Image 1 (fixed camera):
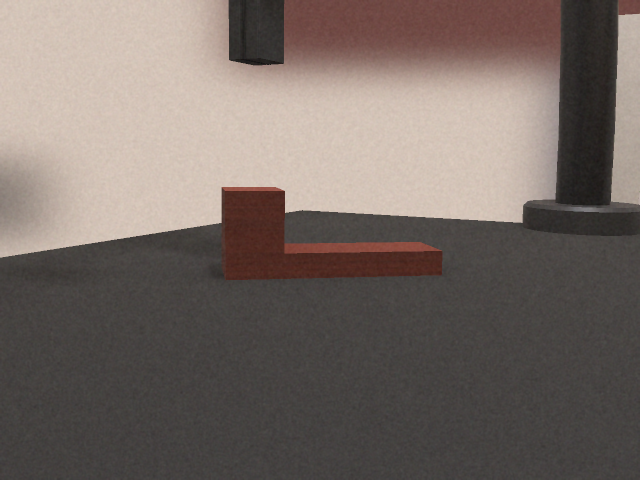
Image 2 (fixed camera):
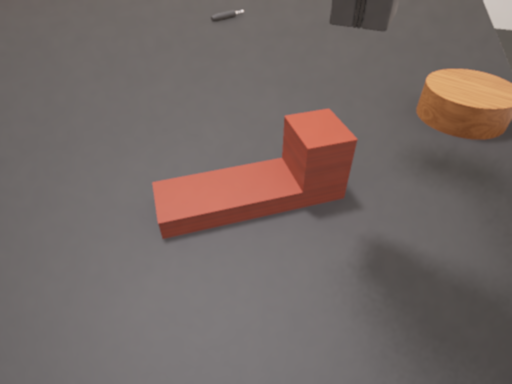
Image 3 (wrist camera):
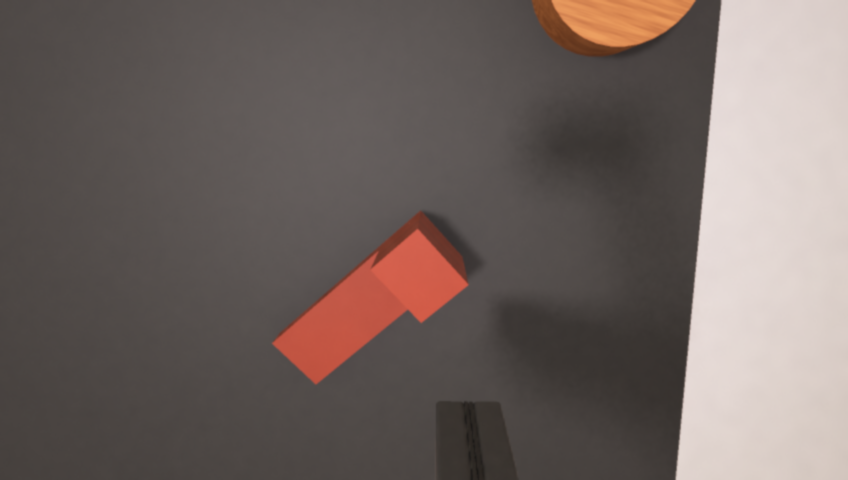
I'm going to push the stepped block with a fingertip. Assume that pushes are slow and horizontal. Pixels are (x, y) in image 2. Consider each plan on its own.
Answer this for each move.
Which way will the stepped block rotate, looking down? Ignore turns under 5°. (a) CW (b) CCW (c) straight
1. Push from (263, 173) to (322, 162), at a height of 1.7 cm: c
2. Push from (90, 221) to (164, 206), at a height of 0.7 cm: c
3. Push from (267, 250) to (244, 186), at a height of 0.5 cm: a
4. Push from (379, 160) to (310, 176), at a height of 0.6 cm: c
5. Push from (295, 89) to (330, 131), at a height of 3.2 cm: a
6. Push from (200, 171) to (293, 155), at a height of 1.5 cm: a
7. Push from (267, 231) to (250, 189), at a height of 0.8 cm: a
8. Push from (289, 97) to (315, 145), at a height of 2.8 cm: a
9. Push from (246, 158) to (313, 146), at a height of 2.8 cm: c
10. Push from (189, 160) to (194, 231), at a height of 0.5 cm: b
